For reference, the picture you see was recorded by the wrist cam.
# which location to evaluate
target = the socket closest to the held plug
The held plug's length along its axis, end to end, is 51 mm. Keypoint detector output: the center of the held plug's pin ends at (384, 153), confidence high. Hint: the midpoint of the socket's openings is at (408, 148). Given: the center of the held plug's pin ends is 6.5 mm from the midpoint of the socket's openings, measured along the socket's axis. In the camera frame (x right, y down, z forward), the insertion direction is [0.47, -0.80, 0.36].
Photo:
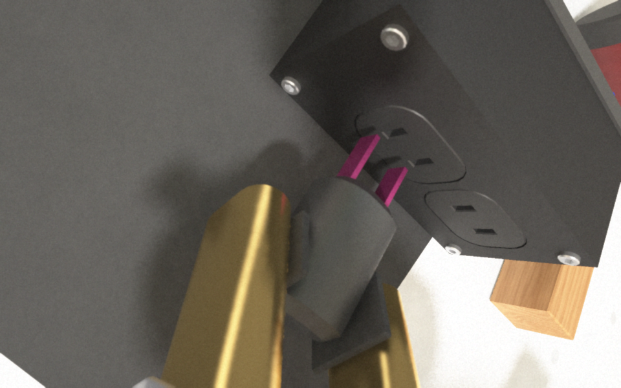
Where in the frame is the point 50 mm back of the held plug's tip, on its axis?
(288, 317)
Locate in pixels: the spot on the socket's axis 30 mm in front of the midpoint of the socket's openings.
(362, 239)
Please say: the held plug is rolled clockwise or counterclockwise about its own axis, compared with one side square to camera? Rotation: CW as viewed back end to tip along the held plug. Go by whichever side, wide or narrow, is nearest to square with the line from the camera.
clockwise
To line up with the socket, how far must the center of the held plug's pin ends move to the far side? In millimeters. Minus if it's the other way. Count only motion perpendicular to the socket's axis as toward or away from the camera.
3
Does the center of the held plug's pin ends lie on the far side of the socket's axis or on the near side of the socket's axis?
near side
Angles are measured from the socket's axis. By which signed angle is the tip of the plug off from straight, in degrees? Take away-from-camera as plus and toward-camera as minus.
+2°
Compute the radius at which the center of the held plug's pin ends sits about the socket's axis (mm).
6 mm
